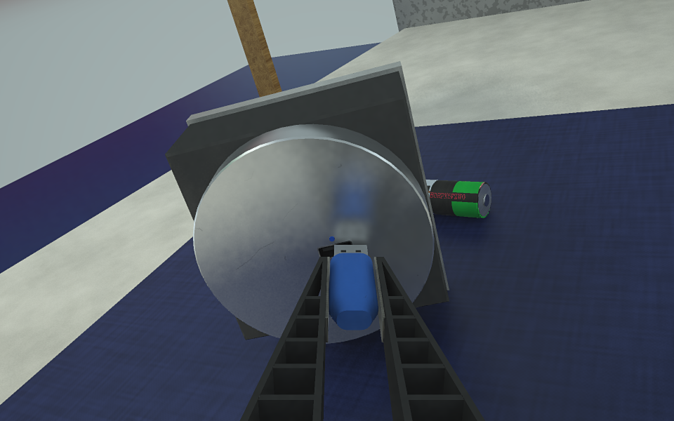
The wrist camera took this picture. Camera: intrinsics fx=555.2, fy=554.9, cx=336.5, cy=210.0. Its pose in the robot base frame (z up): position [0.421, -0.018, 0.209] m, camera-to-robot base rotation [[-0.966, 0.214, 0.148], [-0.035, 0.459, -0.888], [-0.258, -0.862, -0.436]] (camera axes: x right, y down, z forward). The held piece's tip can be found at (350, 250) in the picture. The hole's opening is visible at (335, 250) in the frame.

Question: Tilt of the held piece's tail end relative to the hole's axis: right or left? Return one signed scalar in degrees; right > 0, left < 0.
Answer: +1.8
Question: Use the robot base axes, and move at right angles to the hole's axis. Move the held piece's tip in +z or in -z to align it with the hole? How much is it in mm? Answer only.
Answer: 0.0 mm
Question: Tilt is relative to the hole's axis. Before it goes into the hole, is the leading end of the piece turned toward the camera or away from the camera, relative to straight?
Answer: away
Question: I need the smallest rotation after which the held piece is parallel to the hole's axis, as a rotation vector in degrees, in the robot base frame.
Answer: [-6, 0, -4]
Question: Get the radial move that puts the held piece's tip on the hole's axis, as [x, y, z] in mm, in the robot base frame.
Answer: [5.7, 0.0, 0.0]
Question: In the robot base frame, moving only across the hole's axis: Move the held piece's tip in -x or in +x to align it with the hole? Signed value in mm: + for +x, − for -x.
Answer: +5.7
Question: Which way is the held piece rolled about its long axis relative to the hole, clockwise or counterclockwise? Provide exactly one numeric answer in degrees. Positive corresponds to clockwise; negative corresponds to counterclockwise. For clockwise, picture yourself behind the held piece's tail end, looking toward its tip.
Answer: +14.8
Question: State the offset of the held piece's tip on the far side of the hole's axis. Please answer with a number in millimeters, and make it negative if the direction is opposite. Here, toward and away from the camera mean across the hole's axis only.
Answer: -1.7
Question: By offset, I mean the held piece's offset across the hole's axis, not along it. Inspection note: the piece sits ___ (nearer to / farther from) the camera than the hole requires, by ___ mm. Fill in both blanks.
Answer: Nearer to, 1.7 mm
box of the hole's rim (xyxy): [317, 241, 353, 259]
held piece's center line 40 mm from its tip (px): (353, 306)
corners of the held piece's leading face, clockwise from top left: (334, 244), (366, 244), (366, 255), (334, 255)
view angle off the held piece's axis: 25.2 deg
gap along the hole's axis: 1.9 mm
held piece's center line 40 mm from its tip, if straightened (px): (348, 318)
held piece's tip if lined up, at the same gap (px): (335, 253)
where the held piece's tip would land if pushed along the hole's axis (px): (350, 247)
